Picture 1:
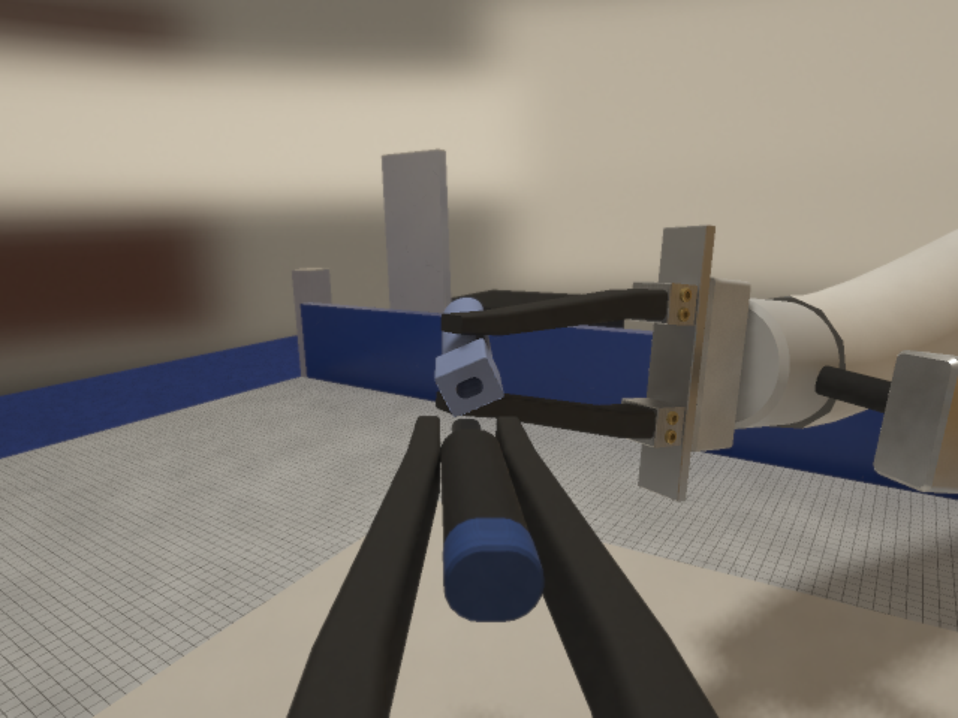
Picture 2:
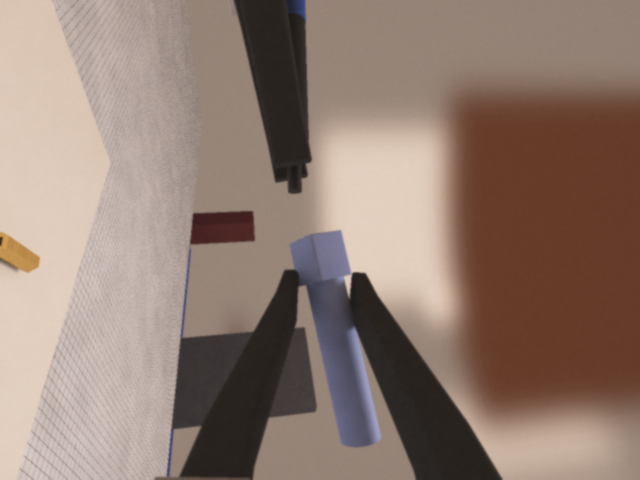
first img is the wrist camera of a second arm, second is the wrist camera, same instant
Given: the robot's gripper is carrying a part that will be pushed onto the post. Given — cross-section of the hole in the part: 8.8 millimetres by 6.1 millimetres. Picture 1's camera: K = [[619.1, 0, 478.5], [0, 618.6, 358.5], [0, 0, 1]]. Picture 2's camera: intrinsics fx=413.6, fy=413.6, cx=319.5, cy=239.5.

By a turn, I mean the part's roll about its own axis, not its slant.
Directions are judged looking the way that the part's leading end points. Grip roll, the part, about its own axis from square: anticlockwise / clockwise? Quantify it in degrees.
29° clockwise
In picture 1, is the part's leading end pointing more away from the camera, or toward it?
Toward
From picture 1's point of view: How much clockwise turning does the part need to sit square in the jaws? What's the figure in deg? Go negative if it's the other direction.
29
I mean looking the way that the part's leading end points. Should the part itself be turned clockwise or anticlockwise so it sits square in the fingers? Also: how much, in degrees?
29° anticlockwise
